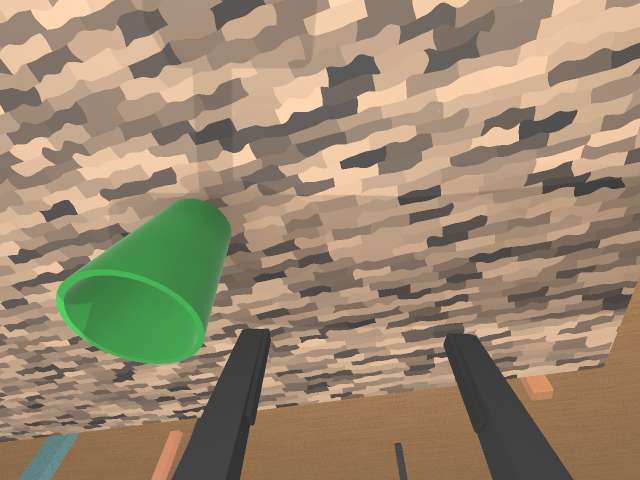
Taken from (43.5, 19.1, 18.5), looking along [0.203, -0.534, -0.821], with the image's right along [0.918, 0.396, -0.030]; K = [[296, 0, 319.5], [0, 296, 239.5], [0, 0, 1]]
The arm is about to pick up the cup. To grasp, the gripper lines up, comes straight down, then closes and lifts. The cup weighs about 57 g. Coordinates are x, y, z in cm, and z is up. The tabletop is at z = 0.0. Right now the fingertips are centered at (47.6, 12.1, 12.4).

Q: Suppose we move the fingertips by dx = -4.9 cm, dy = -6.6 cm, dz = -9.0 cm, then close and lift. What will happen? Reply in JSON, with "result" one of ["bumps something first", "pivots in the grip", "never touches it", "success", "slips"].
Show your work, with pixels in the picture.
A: Open fingertips: (191, 258) and (276, 260)
Their height above the table: 3.5 cm
Way in: clear.
The fingers overlap it by 5.4 cm from their tips.
Width at the pads: 0.8 cm
Once gripped, the pads press on it head-on.
Weight: about 57 g
Center of mass: (173, 264), 3.1 cm horizontally from the middle of where it's gripped
The pads can hold that.
Answer: {"result": "success"}

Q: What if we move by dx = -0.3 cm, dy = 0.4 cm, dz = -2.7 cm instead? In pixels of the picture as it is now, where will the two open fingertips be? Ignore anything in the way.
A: (277, 267) and (422, 270)

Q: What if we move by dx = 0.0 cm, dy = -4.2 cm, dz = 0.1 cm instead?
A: (237, 397) and (379, 401)

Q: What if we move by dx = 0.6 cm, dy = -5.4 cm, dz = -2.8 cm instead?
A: (259, 352) and (370, 355)

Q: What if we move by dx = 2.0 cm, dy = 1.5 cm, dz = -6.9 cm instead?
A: (339, 213) and (452, 215)
